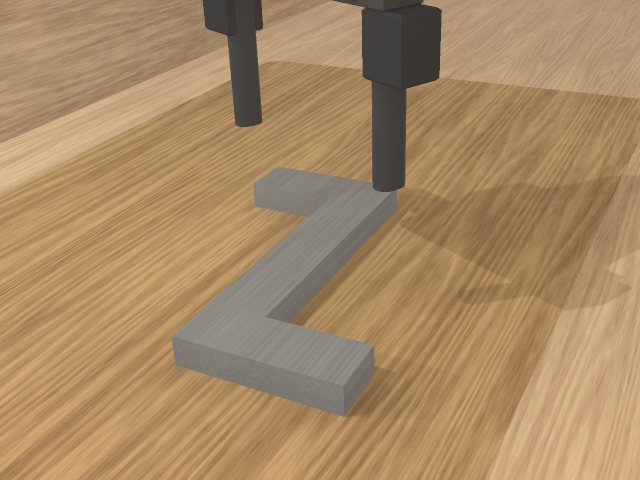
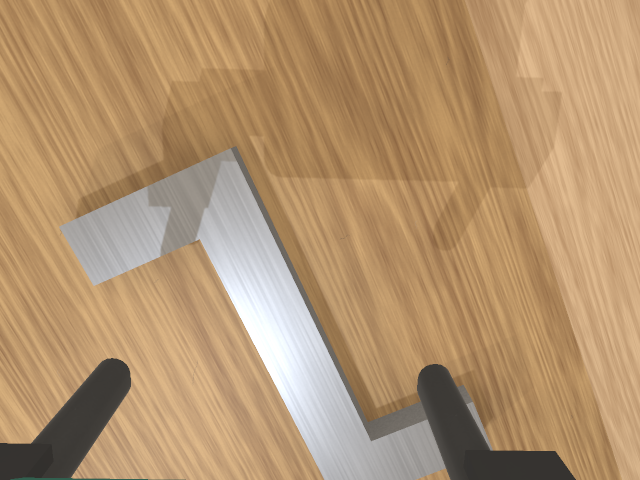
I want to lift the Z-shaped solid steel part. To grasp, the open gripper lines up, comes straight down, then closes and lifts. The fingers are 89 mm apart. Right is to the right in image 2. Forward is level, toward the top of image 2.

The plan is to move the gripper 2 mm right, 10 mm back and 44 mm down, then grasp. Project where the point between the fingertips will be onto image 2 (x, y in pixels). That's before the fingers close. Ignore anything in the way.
(287, 346)

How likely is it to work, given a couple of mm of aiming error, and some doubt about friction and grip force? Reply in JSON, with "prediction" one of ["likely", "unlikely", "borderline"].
{"prediction": "unlikely"}

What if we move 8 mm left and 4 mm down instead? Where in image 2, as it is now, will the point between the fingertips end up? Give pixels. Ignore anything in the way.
(251, 374)

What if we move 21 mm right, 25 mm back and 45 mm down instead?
(334, 378)
